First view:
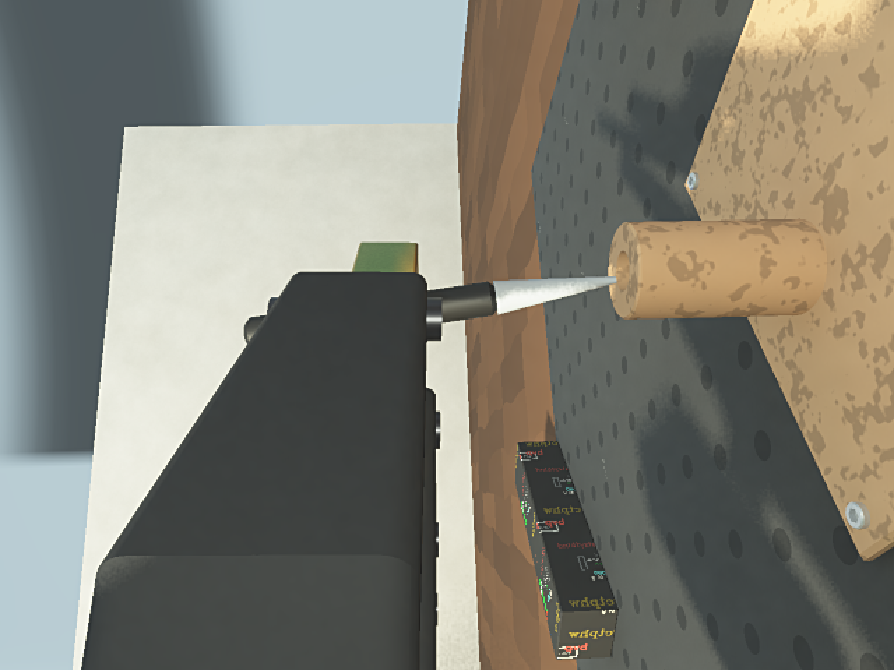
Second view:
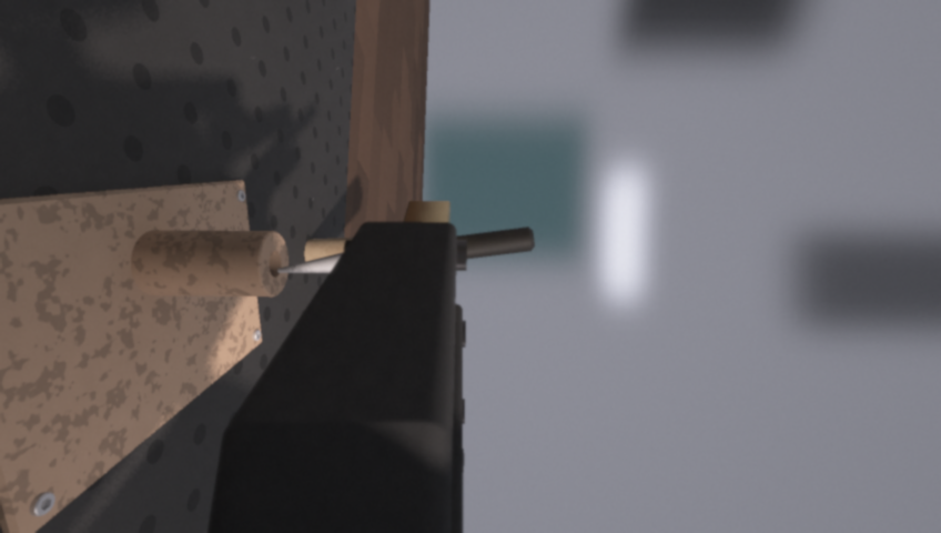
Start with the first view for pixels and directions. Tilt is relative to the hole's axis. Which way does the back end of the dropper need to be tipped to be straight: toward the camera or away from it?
The back end needs to be tipped toward the camera.
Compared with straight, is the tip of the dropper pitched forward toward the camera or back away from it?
The tip is pitched forward toward the camera.
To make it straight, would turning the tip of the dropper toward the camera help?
No
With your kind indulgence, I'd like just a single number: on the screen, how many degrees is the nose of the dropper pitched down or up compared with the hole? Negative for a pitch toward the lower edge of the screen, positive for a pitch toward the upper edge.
+7°
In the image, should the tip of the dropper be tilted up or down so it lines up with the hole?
down
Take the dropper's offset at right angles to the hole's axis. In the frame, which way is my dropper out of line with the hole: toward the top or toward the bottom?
bottom
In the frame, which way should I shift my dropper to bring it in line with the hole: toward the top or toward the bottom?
top
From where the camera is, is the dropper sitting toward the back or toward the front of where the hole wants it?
front
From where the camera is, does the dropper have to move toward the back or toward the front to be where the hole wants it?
back
